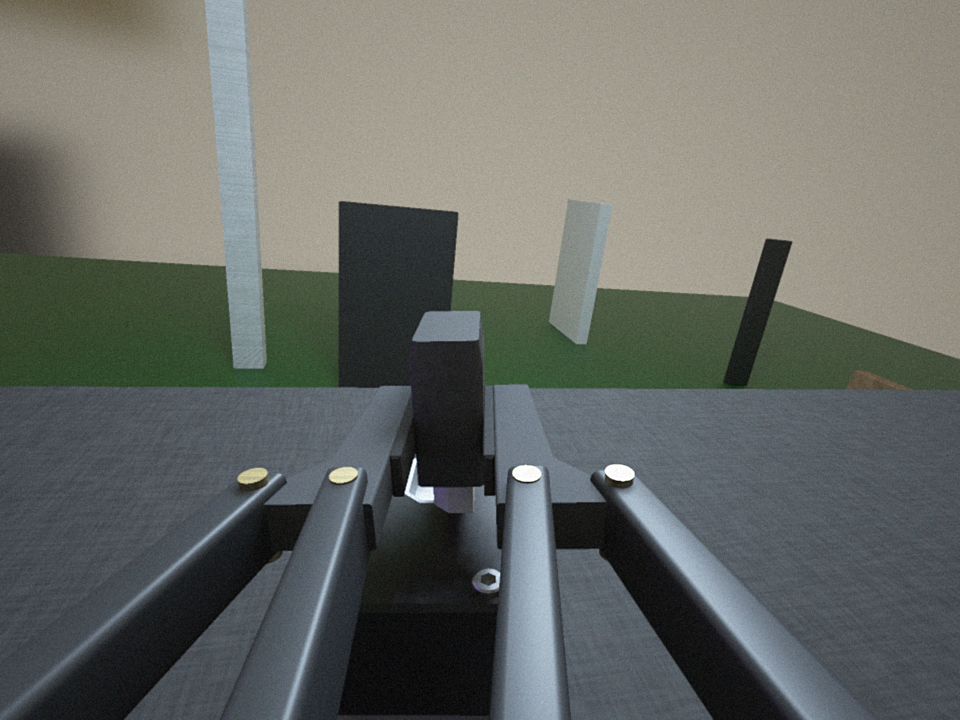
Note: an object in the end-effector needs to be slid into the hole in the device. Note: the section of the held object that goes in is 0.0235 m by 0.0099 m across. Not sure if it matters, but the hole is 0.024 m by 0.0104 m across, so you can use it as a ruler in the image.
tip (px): (455, 485)
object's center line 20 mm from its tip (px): (453, 416)
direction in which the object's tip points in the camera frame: [0.02, 0.94, 0.35]
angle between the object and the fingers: 90.0°
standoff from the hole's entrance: 0.0055 m
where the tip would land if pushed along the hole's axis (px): (456, 502)
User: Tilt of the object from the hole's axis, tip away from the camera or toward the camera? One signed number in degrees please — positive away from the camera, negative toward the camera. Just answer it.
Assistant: -0.1
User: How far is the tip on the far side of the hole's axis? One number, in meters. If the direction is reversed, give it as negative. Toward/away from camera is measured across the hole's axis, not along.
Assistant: -0.0140
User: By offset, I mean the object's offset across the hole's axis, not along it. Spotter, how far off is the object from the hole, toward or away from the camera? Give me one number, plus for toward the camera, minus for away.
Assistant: +14.0 mm
